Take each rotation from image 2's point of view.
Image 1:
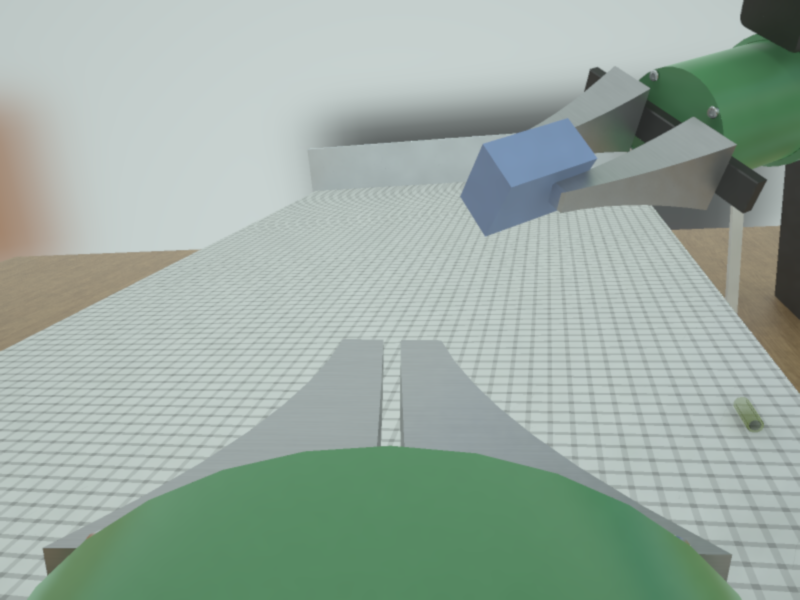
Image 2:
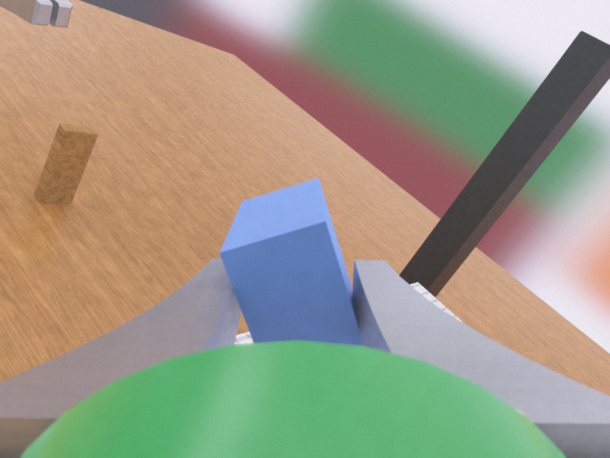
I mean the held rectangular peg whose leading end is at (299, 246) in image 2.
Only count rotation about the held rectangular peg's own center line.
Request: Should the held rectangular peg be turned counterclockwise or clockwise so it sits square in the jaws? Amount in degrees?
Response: clockwise, 18 degrees
